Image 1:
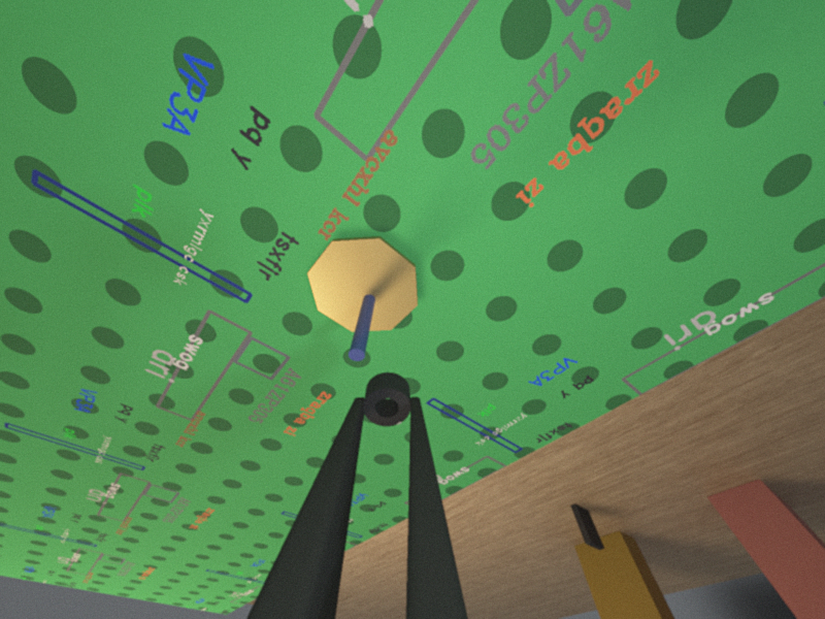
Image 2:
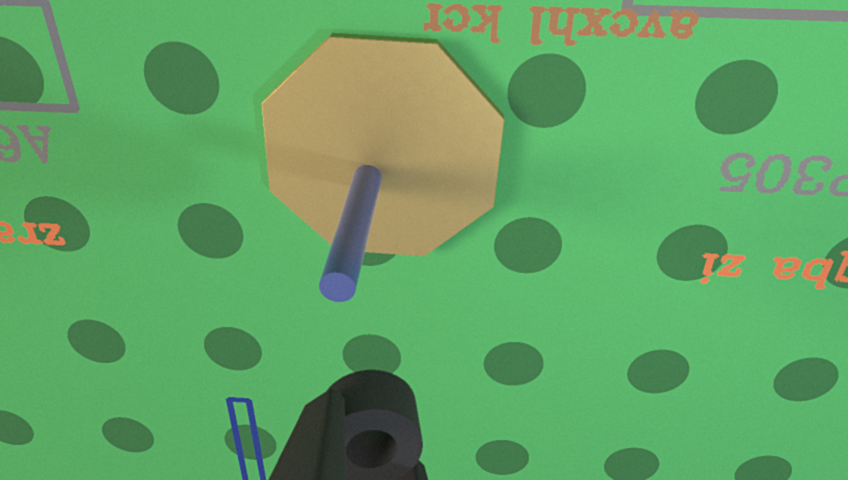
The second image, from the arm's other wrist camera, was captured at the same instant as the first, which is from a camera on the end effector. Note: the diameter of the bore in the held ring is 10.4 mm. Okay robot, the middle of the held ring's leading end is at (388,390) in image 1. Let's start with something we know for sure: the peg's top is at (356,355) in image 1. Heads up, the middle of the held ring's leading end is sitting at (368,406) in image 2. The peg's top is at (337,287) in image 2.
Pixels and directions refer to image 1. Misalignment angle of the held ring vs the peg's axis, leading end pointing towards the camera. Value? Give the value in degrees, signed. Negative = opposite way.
-11.9
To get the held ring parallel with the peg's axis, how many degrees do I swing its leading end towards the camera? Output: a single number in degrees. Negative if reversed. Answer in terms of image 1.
11.9
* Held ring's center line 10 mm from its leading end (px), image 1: (387,404)
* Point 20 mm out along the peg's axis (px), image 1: (350,384)
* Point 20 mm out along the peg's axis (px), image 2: (321,346)
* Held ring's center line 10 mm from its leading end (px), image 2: (370,440)
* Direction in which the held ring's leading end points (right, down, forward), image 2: [-0.12, -0.45, 0.88]
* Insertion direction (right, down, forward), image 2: [0.06, -0.54, 0.84]
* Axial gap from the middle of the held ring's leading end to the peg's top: 21.6 mm
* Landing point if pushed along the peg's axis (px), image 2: (379,339)
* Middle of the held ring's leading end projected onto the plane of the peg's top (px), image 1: (390,358)
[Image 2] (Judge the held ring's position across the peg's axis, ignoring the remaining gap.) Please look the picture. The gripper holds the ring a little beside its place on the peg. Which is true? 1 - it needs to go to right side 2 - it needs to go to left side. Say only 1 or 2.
2
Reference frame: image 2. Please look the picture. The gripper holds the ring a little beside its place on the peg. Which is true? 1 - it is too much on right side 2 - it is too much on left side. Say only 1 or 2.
1
